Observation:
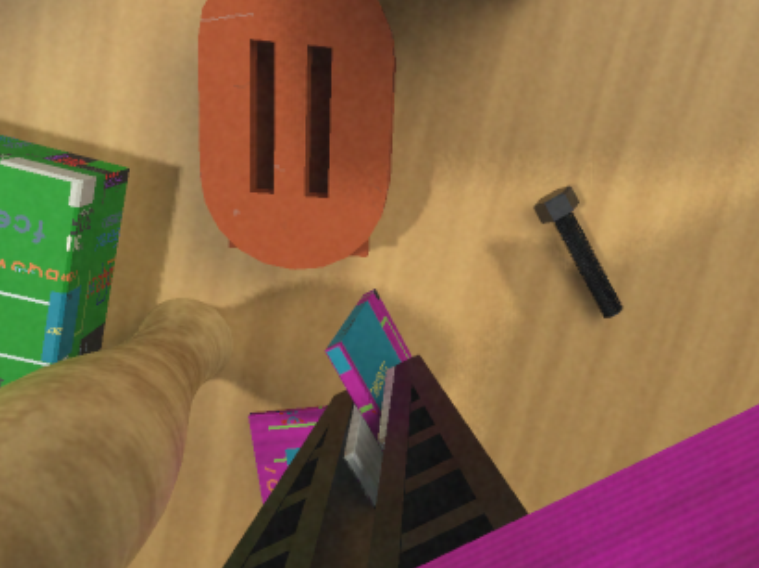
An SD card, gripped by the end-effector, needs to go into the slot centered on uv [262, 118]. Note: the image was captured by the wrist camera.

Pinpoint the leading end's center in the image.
[405, 357]
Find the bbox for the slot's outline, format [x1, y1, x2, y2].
[249, 39, 275, 194]
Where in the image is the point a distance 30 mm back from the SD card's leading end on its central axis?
[381, 424]
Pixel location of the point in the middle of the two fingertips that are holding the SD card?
[389, 397]
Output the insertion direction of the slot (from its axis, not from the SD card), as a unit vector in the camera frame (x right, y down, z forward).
[-0.11, -0.29, 0.95]
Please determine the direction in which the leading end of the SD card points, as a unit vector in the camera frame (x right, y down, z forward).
[-0.03, -0.29, 0.96]
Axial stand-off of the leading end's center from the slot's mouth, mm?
Hard to tell when looking along the axis: roughly 23 to 41 mm. A side view would help.
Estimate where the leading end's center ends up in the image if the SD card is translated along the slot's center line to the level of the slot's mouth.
[408, 312]
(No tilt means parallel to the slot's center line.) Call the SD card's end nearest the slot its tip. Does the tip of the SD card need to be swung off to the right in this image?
No.
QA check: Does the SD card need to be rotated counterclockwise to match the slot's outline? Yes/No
No
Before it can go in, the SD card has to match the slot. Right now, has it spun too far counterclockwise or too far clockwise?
counterclockwise
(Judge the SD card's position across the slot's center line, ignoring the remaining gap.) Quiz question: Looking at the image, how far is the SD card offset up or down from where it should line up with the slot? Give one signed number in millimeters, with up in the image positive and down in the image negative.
-35.9 mm
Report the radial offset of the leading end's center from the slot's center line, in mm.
43.3 mm
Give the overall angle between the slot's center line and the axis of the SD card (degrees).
5.0 deg
